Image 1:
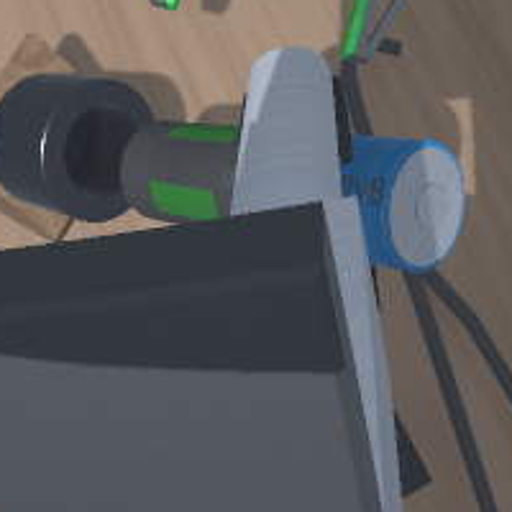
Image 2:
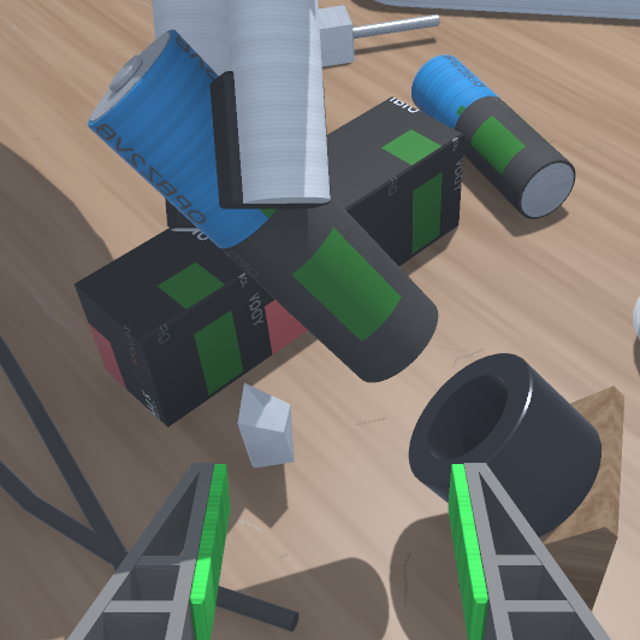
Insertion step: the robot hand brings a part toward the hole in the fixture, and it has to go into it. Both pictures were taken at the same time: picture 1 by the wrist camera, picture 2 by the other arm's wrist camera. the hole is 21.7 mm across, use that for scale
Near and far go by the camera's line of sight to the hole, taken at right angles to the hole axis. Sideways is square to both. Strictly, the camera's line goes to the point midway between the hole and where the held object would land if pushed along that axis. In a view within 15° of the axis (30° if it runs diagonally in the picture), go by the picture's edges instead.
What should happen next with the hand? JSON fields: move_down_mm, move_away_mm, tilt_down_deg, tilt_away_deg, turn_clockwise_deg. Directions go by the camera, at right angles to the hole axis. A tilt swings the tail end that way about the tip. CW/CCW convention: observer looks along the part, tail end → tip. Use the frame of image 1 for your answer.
{"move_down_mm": -1.4, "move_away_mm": 1.9, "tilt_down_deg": 2, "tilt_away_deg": 4, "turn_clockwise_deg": 0}
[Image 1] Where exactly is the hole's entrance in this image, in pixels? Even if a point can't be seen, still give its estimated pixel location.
[103, 151]
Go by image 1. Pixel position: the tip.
[160, 170]
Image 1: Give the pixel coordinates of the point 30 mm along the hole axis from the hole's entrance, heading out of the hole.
[188, 169]
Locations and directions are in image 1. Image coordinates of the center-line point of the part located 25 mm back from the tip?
[238, 181]
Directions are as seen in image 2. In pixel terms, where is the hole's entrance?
[466, 416]
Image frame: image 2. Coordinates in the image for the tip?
[397, 341]
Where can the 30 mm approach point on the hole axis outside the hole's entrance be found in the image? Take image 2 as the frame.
[369, 331]
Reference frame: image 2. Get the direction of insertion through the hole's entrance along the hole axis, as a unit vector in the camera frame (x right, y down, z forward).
[0.70, 0.55, 0.46]
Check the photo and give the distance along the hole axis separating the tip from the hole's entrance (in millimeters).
23
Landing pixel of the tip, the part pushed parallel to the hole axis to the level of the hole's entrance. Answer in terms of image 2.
[472, 407]
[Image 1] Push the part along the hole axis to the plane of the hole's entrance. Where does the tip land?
[95, 155]
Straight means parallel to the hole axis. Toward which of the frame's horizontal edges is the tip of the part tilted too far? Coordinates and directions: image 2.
Toward the bottom edge
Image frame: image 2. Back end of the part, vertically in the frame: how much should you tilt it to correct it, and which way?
3°, down
